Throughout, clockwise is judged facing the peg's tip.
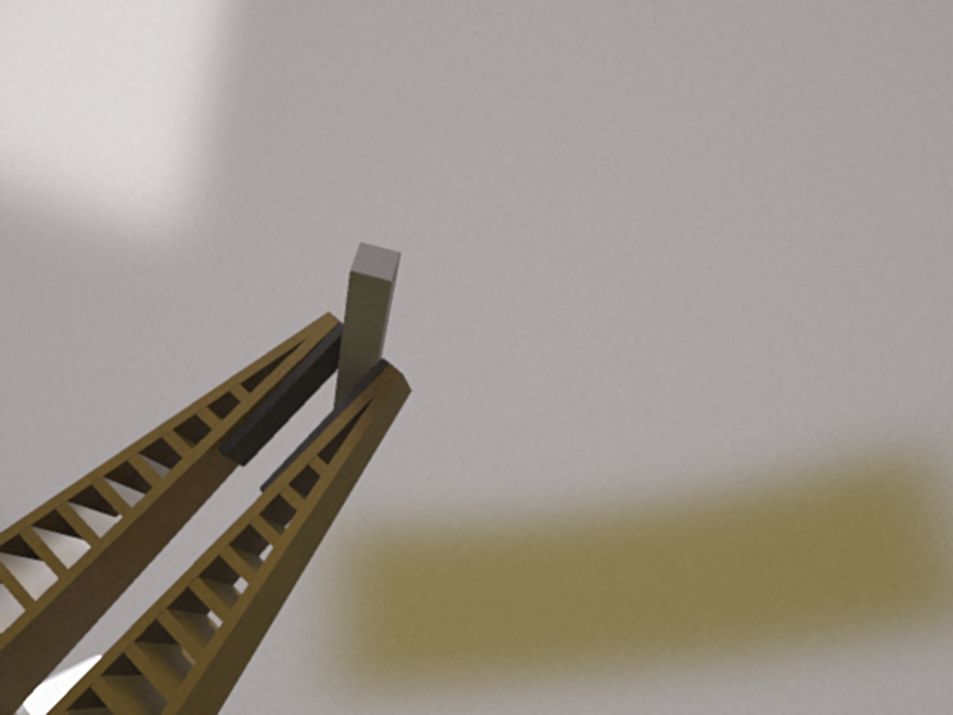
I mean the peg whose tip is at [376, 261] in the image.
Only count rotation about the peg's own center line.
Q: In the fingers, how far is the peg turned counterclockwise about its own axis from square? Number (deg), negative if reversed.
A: +32
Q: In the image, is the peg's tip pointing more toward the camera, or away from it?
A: toward
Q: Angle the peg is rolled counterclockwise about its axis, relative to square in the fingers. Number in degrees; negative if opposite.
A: +32
